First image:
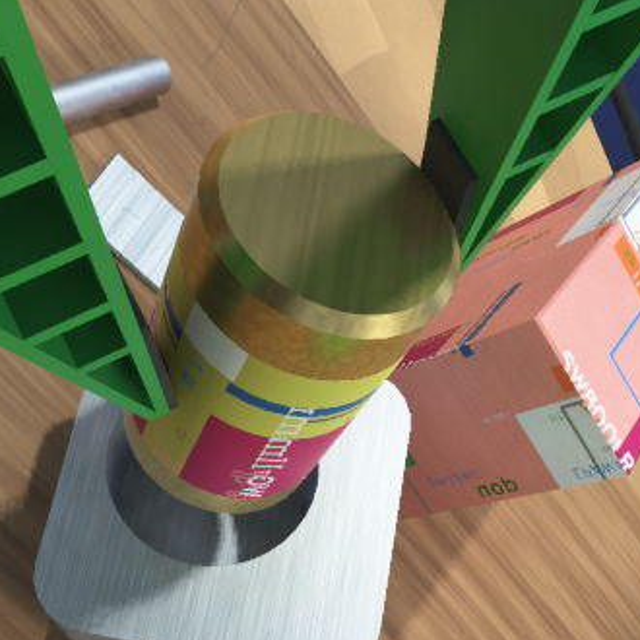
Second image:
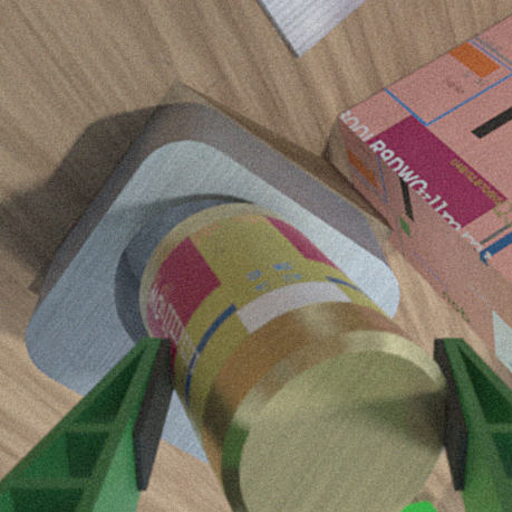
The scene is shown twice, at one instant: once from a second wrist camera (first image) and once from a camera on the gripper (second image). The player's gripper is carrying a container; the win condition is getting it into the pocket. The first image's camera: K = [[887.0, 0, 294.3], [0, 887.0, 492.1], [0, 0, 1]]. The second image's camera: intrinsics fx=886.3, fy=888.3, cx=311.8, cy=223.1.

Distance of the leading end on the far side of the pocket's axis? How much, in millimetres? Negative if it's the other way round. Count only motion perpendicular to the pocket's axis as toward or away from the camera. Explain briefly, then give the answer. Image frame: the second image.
The second image: leading end at (226, 285), pocket at (212, 291)
The first image: leading end at (220, 427), pocket at (213, 462)
Let g be the gap along the axis, d the offset away from the second image's camera, and s the offset to the right in the second image
s ≈ 3.0 mm
In the second image it looks -1.0 mm out along the axis: 0.43 g + 0.9 d - 0.02 s = -1.0
In the first image it looks 6.3 mm out along the axis: 0.34 g - 0.82 d + 0.47 s = 6.3
Solving: g = 5.5 mm, d = -3.7 mm
=> -3.7

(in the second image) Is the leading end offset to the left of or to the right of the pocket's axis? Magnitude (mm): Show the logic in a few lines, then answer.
Leading end at (226, 285), pocket at (212, 291)
Gap along the axis ≈ 5.6 mm
Pushed straight in, it lands at (226, 273)
Its miss has a component of 14.8 px right
Scale that way ≈ 4.99 px/mm
Offset = 14.8 / 4.99 = 3.0 mm
=> right, 3.0 mm
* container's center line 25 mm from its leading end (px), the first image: (261, 352)
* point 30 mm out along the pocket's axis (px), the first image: (217, 395)
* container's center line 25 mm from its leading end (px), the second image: (268, 343)
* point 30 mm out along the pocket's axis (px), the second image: (215, 367)
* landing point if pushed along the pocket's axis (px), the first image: (219, 438)
